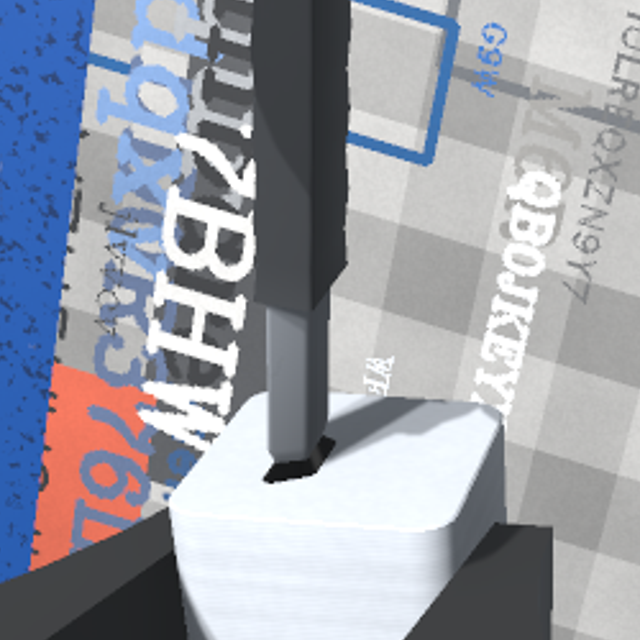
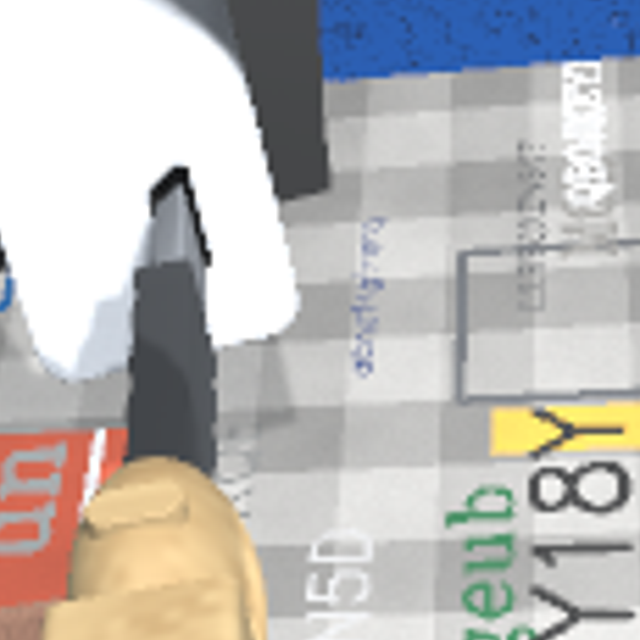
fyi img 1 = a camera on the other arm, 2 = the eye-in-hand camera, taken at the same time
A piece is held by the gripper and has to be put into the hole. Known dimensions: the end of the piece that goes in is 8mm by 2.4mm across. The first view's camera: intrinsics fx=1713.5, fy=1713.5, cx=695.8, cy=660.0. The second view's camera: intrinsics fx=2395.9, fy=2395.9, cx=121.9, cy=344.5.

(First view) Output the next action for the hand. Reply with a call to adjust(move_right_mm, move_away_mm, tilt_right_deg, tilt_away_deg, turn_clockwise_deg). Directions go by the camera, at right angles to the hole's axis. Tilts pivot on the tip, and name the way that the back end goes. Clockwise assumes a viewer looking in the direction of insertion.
adjust(0.0, 0.0, -5, 4, 0)

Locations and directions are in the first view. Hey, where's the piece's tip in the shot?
(301, 443)

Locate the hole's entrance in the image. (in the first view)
(303, 456)

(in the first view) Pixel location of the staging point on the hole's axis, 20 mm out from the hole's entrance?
(274, 168)

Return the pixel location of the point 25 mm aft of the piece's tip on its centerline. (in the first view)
(302, 78)

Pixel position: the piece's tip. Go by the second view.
(178, 227)

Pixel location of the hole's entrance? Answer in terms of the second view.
(177, 220)

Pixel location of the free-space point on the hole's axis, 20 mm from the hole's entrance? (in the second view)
(206, 380)

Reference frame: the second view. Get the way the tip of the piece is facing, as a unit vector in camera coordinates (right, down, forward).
[0.03, -0.55, 0.84]

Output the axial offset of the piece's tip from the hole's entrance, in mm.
1.0 mm

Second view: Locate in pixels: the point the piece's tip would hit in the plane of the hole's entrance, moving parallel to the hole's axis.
(177, 220)

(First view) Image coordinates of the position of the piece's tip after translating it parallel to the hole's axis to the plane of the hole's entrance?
(303, 456)

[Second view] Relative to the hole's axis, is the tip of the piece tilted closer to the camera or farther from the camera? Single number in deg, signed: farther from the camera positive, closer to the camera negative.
1
